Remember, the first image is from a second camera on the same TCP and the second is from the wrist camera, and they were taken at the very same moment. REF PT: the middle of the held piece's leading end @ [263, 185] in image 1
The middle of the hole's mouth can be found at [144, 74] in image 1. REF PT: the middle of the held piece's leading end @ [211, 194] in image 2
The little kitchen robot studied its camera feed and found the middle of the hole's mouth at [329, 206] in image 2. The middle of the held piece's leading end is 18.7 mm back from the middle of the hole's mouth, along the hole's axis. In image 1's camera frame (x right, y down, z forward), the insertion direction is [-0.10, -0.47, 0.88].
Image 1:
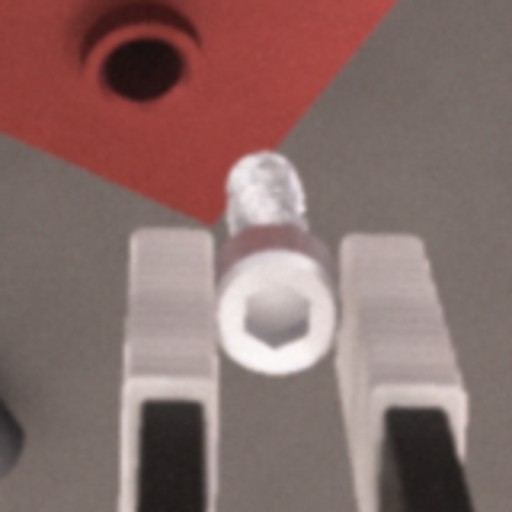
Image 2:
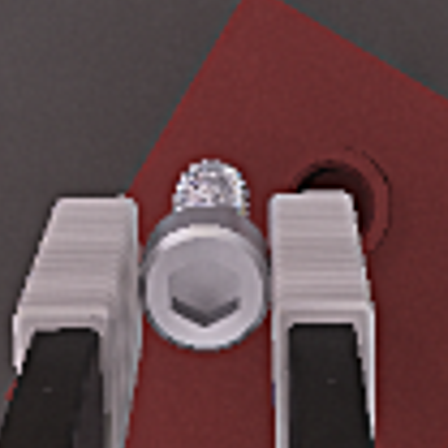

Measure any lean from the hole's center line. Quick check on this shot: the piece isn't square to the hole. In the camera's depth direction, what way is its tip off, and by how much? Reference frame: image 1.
Away from the camera, 18°
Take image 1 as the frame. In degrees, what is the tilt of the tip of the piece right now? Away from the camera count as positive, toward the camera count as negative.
+18°
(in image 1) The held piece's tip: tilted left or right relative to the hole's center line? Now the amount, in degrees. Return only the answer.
right, 4 degrees
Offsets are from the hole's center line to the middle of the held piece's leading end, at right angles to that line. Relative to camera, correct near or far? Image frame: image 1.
Near
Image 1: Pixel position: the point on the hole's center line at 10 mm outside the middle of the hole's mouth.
[153, 128]
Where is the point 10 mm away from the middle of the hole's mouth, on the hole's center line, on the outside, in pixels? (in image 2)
[321, 207]
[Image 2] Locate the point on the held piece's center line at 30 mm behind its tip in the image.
[204, 289]
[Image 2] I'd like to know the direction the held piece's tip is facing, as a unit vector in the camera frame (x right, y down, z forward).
[0.02, -0.29, 0.96]
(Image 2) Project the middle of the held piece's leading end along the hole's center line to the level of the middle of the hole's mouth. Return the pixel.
[236, 193]
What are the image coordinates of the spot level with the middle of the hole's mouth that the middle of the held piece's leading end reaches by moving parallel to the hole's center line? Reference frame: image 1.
[238, 82]
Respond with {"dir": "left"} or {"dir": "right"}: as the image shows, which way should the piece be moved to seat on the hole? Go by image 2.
{"dir": "right"}
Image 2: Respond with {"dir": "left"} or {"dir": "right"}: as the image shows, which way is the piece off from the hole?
{"dir": "left"}
